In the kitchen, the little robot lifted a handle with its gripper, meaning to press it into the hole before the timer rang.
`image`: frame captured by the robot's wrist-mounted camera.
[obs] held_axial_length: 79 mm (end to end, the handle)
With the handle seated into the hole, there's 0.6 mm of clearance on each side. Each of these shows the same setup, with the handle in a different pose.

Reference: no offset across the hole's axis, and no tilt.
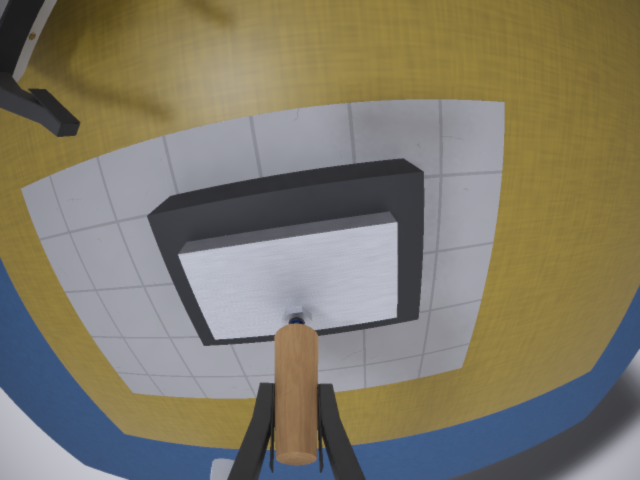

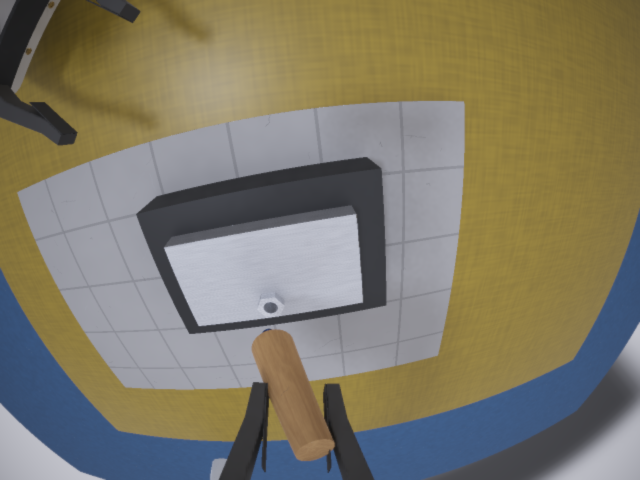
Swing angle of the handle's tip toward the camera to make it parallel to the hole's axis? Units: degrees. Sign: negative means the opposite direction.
9
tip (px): [268, 333]
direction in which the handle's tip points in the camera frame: [-0.35, -0.31, 0.88]

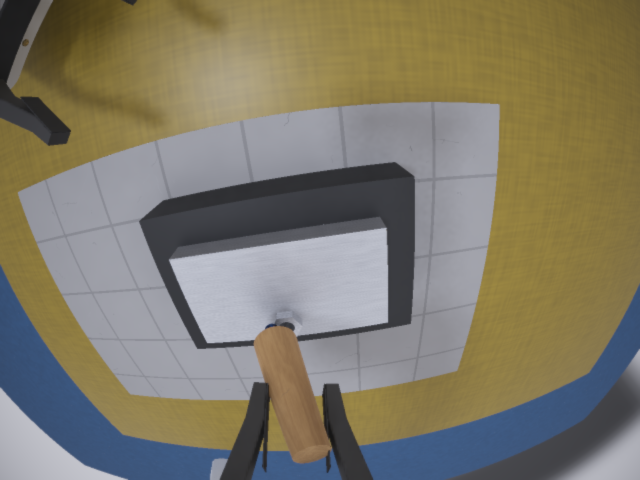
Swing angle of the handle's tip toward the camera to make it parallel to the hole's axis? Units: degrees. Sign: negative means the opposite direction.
5
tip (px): [271, 328]
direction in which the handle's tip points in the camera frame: [-0.31, -0.39, 0.87]

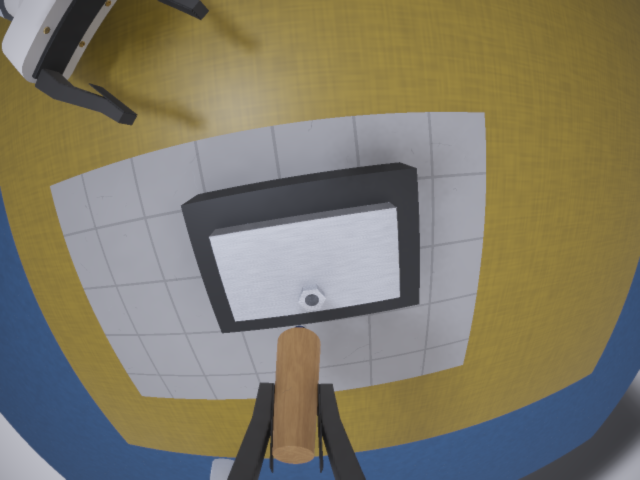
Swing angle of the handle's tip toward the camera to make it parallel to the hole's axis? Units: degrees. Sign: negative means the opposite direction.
0
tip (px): [299, 330]
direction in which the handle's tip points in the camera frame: [-0.02, -0.35, 0.94]

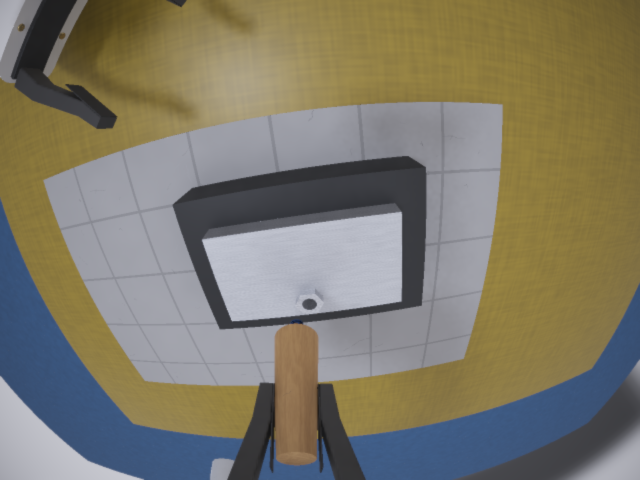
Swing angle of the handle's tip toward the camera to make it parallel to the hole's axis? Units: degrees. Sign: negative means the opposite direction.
0
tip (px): [296, 324]
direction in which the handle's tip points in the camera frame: [-0.05, -0.45, 0.89]

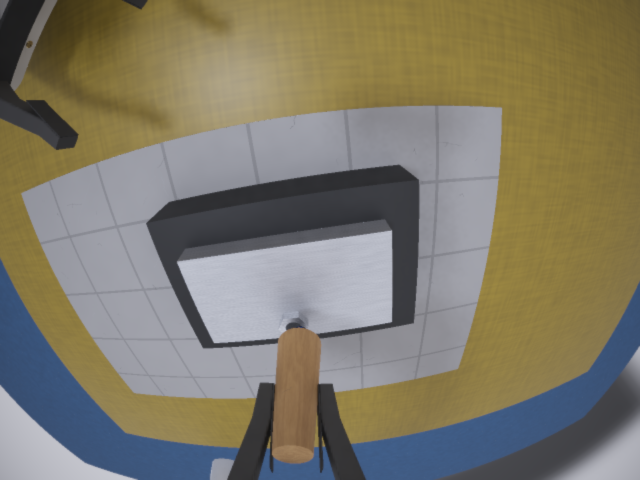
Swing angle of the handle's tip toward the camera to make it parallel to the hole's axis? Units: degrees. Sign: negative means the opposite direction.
7
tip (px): [300, 331]
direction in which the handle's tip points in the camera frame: [-0.01, -0.34, 0.94]

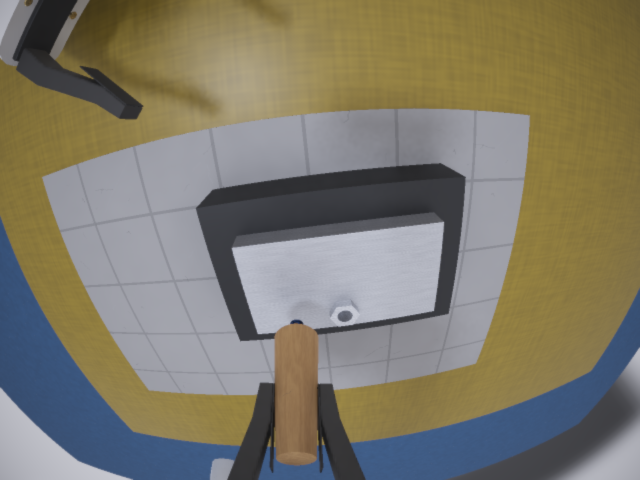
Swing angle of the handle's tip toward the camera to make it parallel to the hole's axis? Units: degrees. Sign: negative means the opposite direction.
0
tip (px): [296, 324]
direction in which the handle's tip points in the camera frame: [-0.05, -0.45, 0.89]

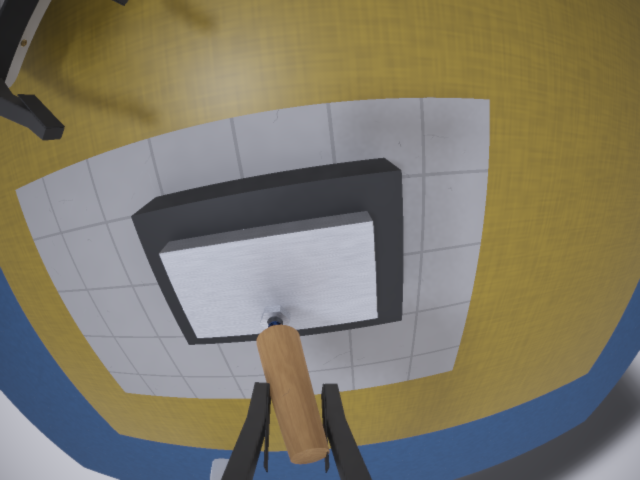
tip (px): [274, 326]
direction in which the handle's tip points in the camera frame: [-0.27, -0.43, 0.86]
